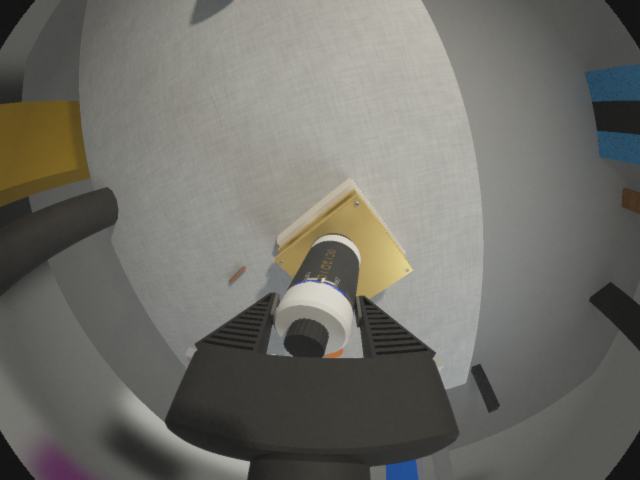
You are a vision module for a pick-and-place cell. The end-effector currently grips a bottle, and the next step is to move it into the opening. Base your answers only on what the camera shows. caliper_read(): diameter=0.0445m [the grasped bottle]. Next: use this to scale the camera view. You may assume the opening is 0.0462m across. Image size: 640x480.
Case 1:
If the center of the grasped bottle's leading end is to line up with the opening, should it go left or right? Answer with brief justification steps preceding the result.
Leading end at (334, 257), opening at (332, 254)
Gap along the axis ≈ 25.3 mm
Pushed straight in, it lands at (333, 244)
Its miss has a component of 1.6 px right
Scale that way ≈ 1.03 px/mm
Offset = 1.6 / 1.03 = 1.6 mm
Answer: Left

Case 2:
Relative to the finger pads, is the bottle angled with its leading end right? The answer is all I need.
Yes

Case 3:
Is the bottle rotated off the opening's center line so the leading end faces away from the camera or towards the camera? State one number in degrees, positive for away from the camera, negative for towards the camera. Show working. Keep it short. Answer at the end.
Leading end at (334, 257)
50 mm back along its center line: (323, 292)
If it were straight, that would be at (337, 294)
The difference has a component of 1.9 px towards the camera
At about 1.14 px/mm, that's 1.9 / 1.14 = 1.7 mm
Its rear end leans asin(1.7 / 50) = 2° that way, so its leading end points away from the camera
Answer: 2

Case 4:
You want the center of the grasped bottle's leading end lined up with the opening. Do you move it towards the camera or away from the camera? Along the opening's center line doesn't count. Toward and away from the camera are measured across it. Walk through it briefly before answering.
Leading end at (334, 257), opening at (332, 254)
Gap along the axis ≈ 25.3 mm
Pushed straight in, it lands at (333, 244)
Its miss has a component of 9.9 px towards the camera
Scale that way ≈ 0.91 px/mm
Offset = 9.9 / 0.91 = 10.9 mm
Answer: Away

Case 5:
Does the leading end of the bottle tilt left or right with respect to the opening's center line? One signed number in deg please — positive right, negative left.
11

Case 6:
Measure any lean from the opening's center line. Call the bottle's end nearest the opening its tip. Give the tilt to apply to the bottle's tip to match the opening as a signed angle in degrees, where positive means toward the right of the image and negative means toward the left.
-11°
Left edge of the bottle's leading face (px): (312, 257)
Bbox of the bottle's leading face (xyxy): [312, 236, 358, 277]
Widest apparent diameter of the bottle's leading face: 47 px
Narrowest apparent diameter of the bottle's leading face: 40 px
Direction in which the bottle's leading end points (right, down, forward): [0.21, -0.41, 0.89]
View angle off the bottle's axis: 30°
